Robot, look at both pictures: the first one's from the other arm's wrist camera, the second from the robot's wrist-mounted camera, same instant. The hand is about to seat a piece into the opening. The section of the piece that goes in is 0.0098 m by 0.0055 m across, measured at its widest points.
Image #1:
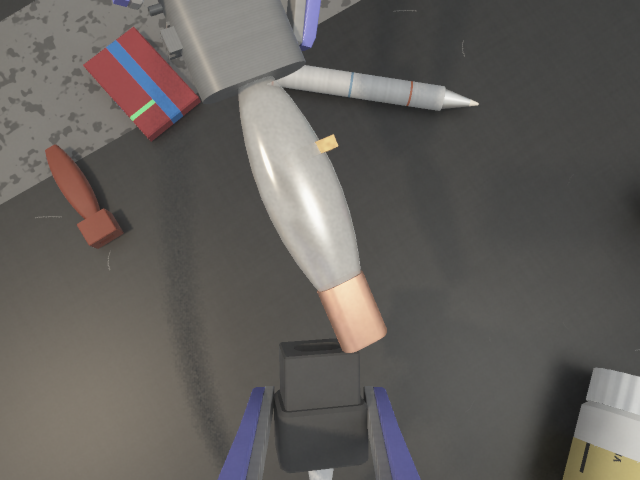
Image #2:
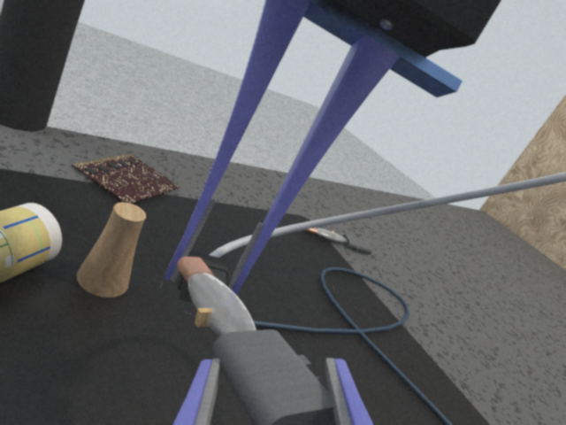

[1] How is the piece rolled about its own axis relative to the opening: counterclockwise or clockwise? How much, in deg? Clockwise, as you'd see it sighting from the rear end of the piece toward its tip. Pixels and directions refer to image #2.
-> counterclockwise, 6 degrees

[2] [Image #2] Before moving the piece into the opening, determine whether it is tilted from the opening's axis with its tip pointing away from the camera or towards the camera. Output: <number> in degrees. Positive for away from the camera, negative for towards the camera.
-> -5

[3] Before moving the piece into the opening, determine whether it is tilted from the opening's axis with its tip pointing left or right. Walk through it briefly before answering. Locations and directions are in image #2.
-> Tip at [189, 263]
50 mm back along its center line: [242, 337]
If it were straight, that would be at [177, 324]
The difference has a component of 67.1 px right
At about 3.69 px/mm, that's 67.1 / 3.69 = 18.2 mm
Its rear end leans asin(18.2 / 50) = 21° that way, so its tip points left
Final answer: left

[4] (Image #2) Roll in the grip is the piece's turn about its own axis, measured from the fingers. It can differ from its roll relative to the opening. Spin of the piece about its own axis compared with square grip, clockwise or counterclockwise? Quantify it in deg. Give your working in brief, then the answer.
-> Across its tip, its midline runs from [177, 263] to [201, 263]
Square in the fingers, that would run from [177, 266] to [201, 260]
So it's rolled about 14° clockwise
Final answer: clockwise, 14 degrees

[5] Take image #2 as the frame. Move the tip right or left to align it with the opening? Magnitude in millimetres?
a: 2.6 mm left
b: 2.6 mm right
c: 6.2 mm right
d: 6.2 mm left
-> c

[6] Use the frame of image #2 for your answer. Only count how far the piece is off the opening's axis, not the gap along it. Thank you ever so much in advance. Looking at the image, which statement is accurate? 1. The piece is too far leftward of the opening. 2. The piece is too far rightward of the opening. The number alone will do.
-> 1

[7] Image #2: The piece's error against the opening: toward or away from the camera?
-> Toward

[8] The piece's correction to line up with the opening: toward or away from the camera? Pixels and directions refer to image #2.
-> Away

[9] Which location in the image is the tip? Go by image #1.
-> [365, 341]

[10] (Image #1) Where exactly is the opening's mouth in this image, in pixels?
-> [317, 346]

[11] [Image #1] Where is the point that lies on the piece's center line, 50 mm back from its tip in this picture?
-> [263, 101]

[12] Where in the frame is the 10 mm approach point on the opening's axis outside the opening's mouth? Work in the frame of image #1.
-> [316, 300]

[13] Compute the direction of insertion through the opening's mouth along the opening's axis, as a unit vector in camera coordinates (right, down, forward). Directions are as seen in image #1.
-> [0.02, 1.00, 0.09]

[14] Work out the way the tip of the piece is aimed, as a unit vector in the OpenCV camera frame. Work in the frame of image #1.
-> [0.39, 0.91, 0.12]

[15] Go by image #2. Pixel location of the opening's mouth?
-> [202, 290]

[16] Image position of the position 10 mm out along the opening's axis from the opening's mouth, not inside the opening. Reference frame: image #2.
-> [201, 301]

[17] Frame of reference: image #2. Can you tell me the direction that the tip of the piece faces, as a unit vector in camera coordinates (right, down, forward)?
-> [-0.46, -0.33, 0.82]

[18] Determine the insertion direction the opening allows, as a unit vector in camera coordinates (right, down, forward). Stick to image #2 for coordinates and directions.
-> [-0.13, -0.22, 0.97]

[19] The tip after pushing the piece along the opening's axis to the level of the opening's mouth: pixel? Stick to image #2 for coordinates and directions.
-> [190, 260]

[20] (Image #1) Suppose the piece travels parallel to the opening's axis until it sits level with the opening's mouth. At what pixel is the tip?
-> [365, 359]

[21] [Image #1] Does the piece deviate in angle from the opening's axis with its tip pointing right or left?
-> right

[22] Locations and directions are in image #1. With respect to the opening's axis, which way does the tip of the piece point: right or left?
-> right

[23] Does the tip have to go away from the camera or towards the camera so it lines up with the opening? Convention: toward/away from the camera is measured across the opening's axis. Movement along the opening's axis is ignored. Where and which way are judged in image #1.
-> away

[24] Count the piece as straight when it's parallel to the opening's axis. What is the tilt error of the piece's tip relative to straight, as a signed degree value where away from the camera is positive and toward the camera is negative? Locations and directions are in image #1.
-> +3°

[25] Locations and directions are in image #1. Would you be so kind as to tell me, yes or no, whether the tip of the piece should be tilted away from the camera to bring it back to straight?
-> No
